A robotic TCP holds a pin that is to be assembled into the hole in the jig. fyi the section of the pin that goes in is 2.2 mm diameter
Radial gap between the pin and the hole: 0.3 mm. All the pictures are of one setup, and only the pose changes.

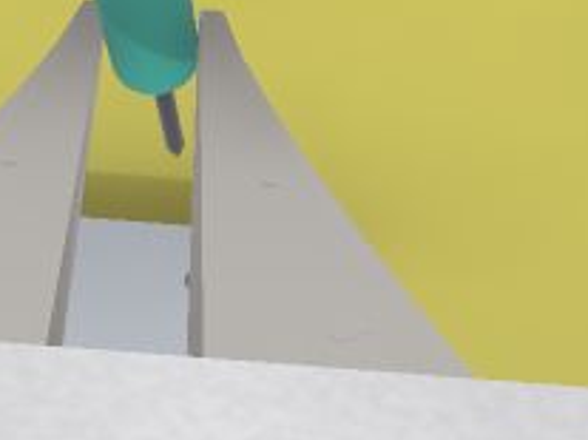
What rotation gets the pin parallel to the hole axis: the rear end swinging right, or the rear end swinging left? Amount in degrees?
Right, 7.9 degrees
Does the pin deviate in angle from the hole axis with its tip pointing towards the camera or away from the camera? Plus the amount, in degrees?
Away, 5.1 degrees
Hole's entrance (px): (195, 280)
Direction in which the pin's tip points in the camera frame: [0.08, 0.54, 0.84]
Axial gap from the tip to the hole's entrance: 27 mm

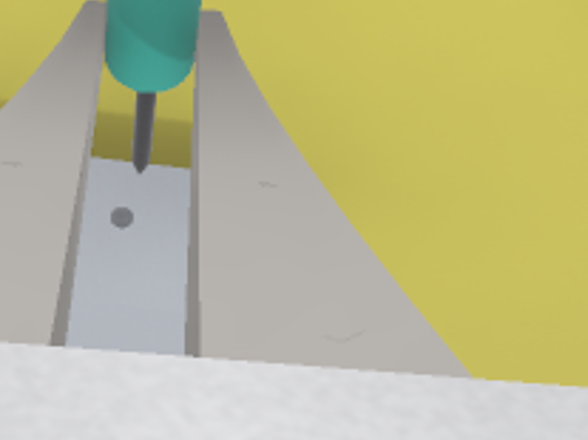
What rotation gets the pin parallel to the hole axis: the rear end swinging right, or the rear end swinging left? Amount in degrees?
0.0 degrees
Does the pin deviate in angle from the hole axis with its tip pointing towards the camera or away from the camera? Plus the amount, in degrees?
0.0 degrees
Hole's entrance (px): (121, 217)
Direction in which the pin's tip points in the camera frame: [-0.07, 0.61, 0.79]
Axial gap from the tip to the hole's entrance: 11 mm

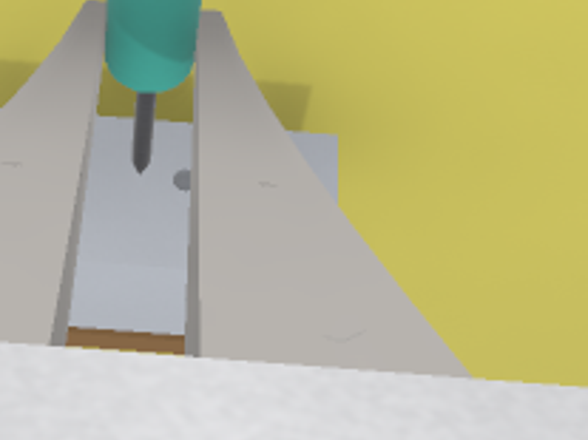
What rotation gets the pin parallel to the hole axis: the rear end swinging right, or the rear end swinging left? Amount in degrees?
0.0 degrees
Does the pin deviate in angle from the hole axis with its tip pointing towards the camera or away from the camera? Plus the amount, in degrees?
0.0 degrees
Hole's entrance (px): (185, 180)
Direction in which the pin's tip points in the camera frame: [-0.07, 0.61, 0.79]
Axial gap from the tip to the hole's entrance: 1 mm

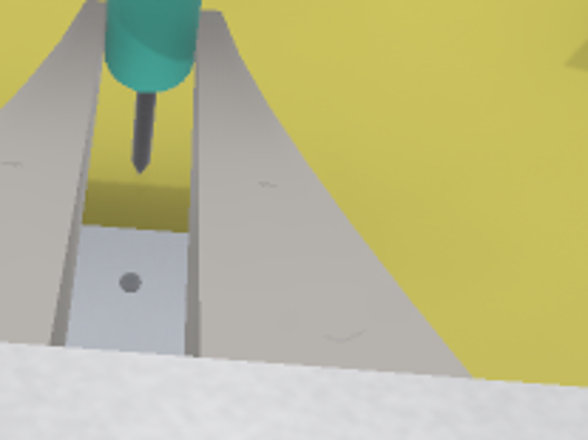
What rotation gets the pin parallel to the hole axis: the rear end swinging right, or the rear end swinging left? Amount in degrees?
0.0 degrees
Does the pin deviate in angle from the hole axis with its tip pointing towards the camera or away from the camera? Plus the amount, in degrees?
0.0 degrees
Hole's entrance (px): (130, 282)
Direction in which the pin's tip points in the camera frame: [-0.07, 0.61, 0.79]
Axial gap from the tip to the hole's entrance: 30 mm

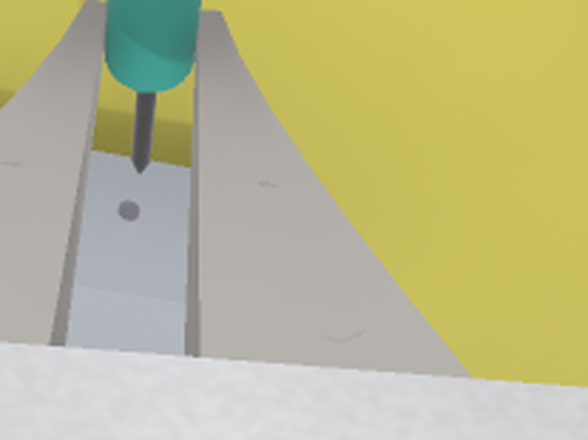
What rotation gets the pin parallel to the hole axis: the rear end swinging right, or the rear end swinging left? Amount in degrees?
Right, 8.6 degrees
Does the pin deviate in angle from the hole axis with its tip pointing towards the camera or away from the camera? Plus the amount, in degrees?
Away, 7.8 degrees
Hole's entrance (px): (129, 210)
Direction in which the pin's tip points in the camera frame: [-0.07, 0.61, 0.79]
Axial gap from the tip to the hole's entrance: 10 mm

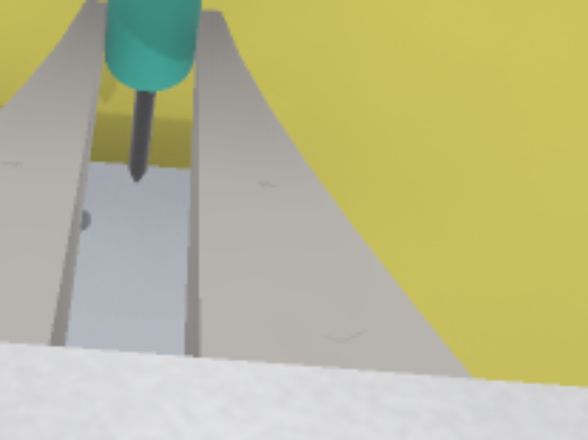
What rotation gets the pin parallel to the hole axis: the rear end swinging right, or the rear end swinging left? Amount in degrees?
Left, 0.7 degrees
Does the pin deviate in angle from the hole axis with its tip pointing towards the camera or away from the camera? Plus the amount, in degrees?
Towards, 2.8 degrees
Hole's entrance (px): (78, 219)
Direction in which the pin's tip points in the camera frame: [-0.08, 0.65, 0.75]
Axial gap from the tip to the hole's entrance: 3 mm

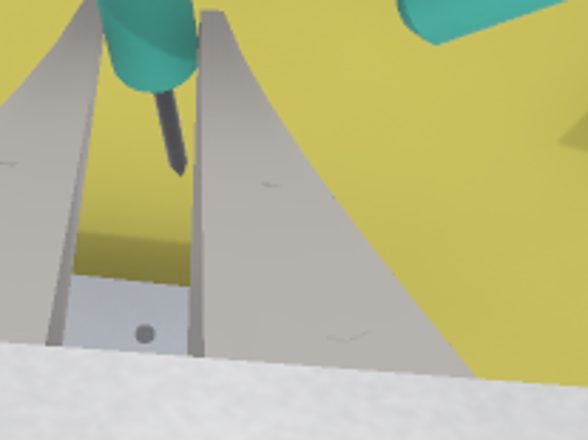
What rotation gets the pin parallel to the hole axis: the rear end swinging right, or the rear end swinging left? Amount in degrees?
Right, 9.5 degrees
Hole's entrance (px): (145, 334)
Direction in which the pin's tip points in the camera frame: [0.10, 0.62, 0.78]
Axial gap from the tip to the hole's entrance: 46 mm

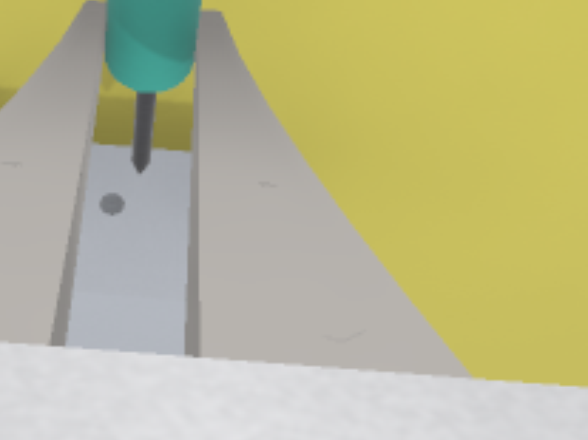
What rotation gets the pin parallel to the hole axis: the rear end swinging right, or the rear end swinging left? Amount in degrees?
Right, 0.2 degrees
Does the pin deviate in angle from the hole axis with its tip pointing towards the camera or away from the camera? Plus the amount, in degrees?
Away, 0.2 degrees
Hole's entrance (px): (112, 204)
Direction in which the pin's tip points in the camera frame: [-0.07, 0.61, 0.79]
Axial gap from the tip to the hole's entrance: 1 mm
